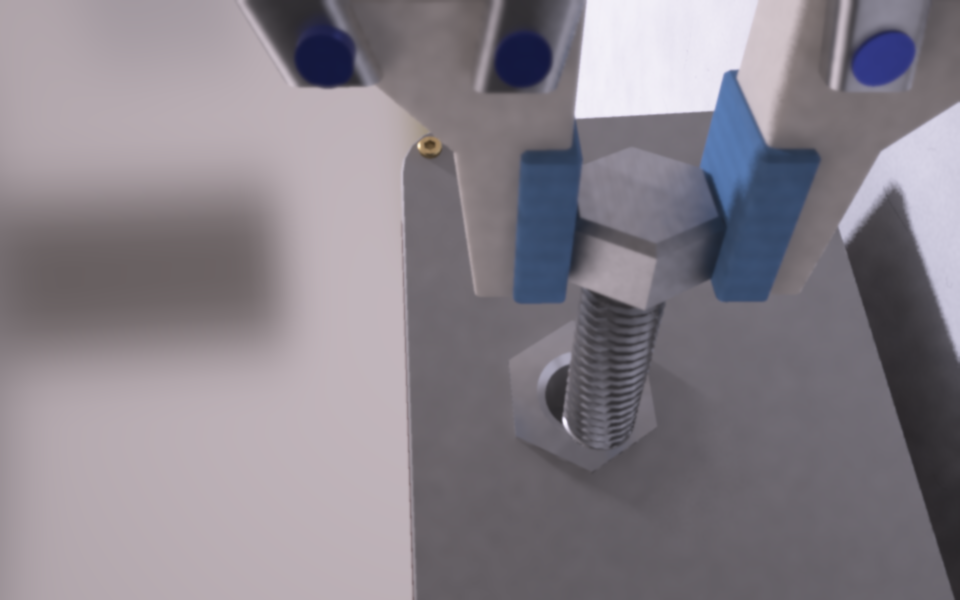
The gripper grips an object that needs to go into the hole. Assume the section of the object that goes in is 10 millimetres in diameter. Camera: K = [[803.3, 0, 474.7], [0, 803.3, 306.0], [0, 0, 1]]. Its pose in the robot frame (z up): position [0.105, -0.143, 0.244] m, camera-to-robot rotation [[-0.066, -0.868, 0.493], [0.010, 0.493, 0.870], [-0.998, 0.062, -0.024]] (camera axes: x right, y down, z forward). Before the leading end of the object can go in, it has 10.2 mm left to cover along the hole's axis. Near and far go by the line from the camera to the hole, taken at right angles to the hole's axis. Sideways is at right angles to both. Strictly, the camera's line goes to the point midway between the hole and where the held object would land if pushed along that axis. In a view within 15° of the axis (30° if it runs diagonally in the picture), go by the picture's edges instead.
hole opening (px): [581, 392]
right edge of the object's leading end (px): [631, 432]
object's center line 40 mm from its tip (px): [643, 191]
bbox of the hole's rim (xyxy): [545, 359, 617, 427]
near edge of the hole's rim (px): [569, 424]
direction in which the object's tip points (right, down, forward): [-0.01, 0.69, 0.72]
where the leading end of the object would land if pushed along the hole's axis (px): [588, 443]
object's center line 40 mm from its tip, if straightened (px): [654, 288]
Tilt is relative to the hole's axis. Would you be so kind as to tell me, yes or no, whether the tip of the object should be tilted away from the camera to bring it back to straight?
Yes
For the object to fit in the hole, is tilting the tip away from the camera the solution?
Yes
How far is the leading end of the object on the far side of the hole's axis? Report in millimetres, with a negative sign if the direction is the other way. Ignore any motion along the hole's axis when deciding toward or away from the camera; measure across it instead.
-7
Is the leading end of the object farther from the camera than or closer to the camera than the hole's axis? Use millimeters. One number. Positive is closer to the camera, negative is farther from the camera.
7
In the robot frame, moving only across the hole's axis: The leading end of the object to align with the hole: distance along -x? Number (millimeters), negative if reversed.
-8
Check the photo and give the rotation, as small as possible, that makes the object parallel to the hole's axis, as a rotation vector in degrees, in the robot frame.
[-2, 0, -17]
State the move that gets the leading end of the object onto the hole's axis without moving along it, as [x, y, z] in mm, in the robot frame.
[8.0, -0.5, 0.1]
